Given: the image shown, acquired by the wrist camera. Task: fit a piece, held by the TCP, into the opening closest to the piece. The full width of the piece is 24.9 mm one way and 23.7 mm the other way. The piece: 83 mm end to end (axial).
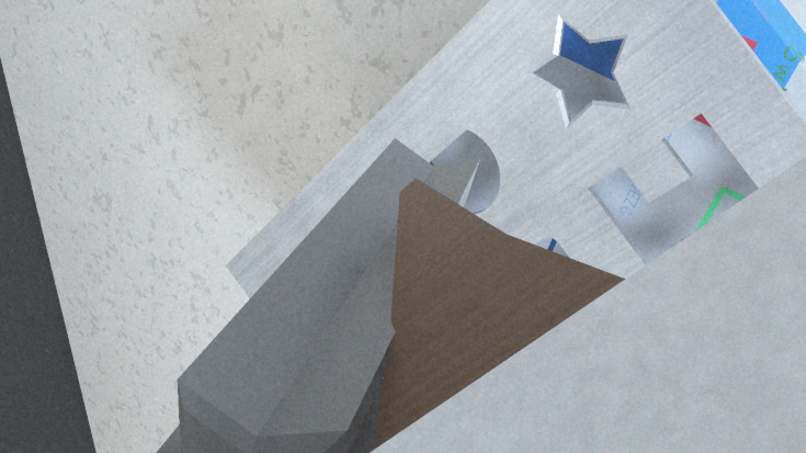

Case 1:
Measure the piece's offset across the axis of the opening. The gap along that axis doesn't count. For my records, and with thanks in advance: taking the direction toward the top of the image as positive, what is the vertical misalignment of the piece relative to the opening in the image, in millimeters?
-1.2 mm

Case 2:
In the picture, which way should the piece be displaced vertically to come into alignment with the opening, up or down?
Up
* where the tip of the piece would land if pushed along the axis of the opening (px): (604, 82)
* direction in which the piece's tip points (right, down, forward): [0.25, -0.37, 0.89]

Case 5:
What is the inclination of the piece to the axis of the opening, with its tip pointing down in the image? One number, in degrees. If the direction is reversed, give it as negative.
6
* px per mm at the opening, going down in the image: 3.8
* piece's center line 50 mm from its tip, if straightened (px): (231, 332)
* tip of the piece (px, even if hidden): (427, 201)
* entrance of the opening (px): (580, 73)
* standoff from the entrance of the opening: 84.6 mm

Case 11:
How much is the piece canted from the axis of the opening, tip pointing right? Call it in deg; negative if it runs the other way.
-21

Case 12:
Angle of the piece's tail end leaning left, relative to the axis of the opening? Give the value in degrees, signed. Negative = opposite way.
-21
